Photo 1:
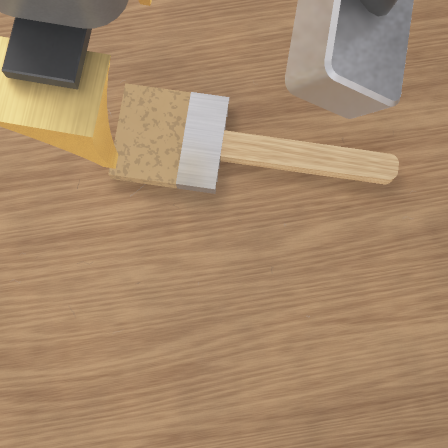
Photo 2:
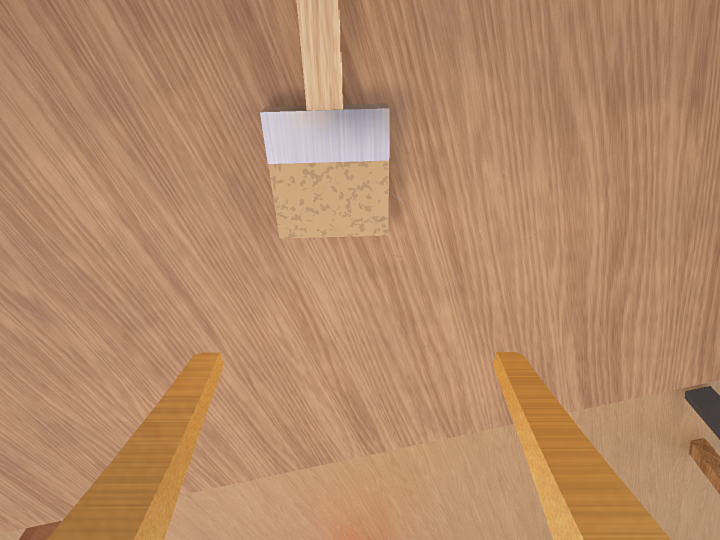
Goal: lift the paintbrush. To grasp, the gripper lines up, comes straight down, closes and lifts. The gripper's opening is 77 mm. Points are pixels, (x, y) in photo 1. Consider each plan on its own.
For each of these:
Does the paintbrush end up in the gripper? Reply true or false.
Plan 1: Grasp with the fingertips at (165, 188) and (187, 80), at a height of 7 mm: true
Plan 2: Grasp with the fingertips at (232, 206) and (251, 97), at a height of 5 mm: true
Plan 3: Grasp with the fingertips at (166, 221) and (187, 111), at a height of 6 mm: false
